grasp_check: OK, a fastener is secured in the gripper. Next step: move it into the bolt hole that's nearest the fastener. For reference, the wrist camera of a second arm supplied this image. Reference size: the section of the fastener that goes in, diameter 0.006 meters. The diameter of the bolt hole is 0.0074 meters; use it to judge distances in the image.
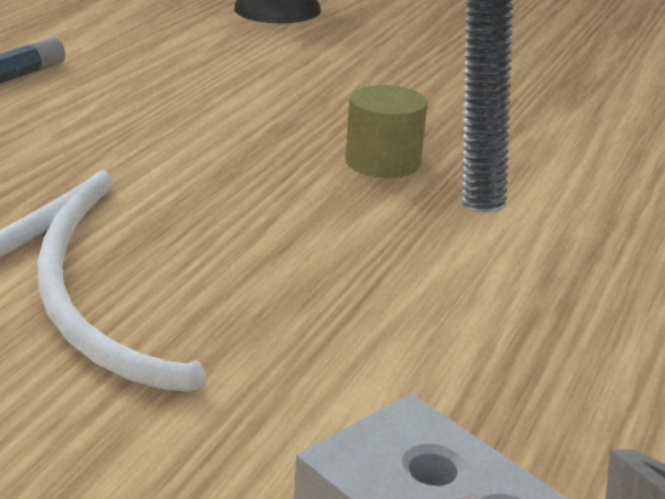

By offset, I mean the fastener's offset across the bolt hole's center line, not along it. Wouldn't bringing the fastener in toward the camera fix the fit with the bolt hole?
Yes

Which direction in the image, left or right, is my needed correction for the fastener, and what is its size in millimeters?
Left, 2.0 mm

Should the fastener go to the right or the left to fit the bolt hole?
It should go to the left.

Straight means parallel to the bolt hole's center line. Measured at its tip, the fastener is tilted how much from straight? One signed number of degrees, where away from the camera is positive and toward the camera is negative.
-7°

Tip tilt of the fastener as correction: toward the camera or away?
As correction, the tip should be tilted 7° away from the camera.

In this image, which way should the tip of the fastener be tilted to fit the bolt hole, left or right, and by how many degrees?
Left, 6 degrees

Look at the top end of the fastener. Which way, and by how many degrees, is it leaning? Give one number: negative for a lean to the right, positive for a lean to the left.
+6°

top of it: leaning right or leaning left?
left
